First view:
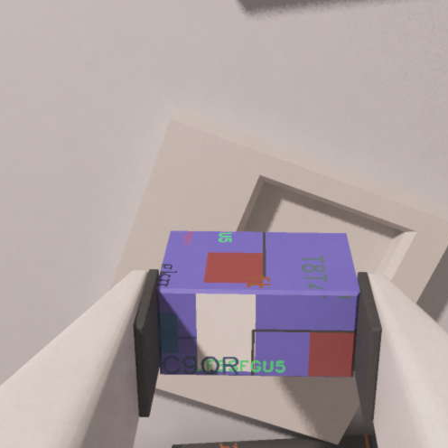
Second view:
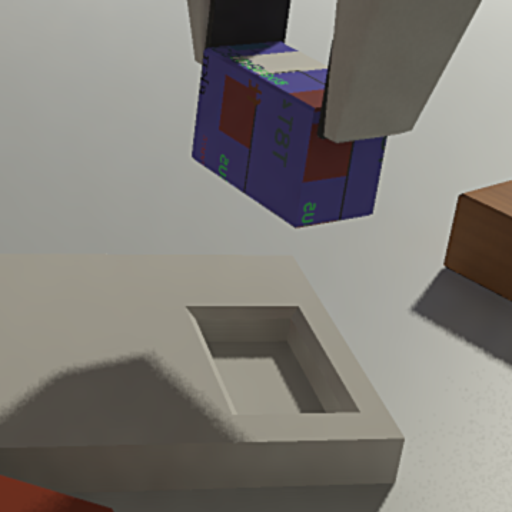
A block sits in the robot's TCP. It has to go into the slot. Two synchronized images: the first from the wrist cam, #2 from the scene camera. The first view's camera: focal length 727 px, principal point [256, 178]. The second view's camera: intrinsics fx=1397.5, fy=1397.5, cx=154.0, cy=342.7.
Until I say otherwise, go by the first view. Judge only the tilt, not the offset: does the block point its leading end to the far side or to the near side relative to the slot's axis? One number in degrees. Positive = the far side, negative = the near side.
0
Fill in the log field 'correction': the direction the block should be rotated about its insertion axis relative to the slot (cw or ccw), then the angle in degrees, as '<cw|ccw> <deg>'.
cw 20
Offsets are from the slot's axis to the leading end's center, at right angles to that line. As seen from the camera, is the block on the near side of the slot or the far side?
near
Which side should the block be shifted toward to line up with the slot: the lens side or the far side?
the far side
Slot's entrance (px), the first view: [319, 245]
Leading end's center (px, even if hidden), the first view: [257, 270]
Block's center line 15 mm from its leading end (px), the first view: [257, 311]
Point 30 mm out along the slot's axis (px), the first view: [330, 314]
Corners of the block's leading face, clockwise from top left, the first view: [173, 232], [343, 234], [338, 306], [176, 304]
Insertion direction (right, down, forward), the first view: [0.01, -0.39, 0.92]
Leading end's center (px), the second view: [278, 187]
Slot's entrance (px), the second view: [268, 356]
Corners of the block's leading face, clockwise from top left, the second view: [194, 160], [264, 150], [368, 215], [295, 228]
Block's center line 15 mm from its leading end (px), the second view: [290, 112]
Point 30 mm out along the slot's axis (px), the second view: [290, 211]
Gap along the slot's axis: 27.4 mm
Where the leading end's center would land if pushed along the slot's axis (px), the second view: [259, 313]
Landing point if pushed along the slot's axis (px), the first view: [258, 212]
